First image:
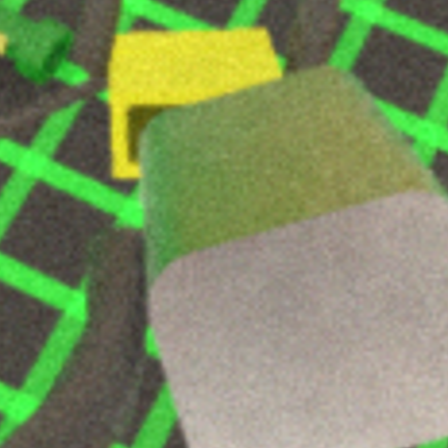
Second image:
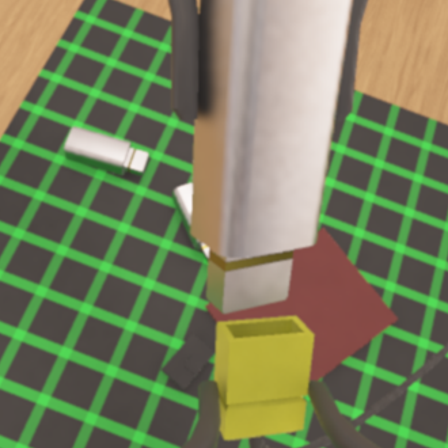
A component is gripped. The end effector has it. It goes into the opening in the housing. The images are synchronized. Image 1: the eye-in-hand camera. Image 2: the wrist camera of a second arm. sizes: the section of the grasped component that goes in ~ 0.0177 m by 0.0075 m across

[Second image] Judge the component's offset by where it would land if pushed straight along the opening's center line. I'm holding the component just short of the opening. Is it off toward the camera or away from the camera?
It's off toward the camera.
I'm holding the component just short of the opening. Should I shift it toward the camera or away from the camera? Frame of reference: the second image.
I should shift it away from the camera.
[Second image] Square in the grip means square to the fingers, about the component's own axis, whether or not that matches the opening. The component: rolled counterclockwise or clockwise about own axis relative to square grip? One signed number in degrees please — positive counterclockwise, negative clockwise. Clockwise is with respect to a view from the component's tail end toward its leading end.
18
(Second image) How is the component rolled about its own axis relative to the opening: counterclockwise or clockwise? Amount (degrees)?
15 deg counterclockwise
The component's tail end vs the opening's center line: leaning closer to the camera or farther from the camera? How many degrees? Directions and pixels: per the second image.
5 deg closer
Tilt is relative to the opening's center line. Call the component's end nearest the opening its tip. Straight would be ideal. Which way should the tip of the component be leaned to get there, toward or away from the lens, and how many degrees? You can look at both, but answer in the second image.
Toward the lens, 5°
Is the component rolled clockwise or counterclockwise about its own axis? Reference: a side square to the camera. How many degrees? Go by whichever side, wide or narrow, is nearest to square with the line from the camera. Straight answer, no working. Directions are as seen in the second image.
35 deg counterclockwise
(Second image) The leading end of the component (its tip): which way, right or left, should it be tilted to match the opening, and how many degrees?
Right, 2°
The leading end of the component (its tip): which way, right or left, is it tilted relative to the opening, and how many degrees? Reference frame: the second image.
Left, 2°
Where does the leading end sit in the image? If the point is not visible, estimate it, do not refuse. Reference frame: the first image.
(253, 138)
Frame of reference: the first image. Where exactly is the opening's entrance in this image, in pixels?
(199, 132)
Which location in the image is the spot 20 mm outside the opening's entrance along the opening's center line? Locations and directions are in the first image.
(208, 191)
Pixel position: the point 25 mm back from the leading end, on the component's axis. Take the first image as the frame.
(275, 196)
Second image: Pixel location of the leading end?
(246, 299)
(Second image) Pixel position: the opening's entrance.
(264, 328)
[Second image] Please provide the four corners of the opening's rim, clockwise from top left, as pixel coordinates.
(225, 324), (292, 319), (304, 332), (234, 338)
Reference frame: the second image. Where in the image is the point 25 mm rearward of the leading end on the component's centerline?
(256, 197)
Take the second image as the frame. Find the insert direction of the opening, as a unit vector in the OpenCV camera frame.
[-0.03, 0.93, 0.37]
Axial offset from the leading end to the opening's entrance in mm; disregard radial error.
9.0 mm
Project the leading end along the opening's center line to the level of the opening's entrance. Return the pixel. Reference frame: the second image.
(244, 334)
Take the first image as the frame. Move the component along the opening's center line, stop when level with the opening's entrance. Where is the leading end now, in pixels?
(247, 114)
